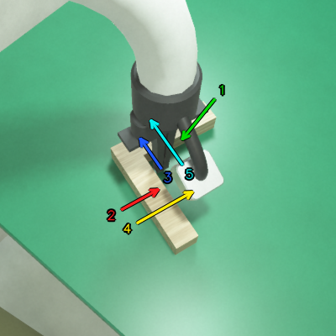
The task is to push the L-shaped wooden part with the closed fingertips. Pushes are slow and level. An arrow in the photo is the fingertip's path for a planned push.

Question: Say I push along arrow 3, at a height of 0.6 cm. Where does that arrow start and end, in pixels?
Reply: From (161, 168) to (140, 138)

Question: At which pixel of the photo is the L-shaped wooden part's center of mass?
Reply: (161, 166)

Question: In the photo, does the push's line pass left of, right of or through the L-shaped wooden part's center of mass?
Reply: Through it

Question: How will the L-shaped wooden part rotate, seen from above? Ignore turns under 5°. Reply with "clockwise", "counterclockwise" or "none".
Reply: none
